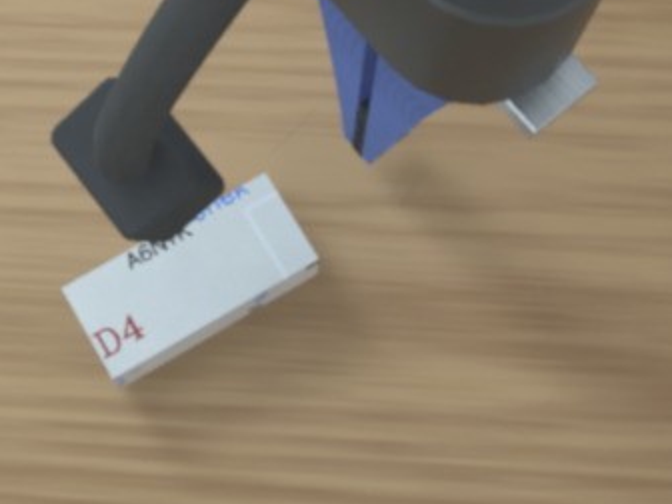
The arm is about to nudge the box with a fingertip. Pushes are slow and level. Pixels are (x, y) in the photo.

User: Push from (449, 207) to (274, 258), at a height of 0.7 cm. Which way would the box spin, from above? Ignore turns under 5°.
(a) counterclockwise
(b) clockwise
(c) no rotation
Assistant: c
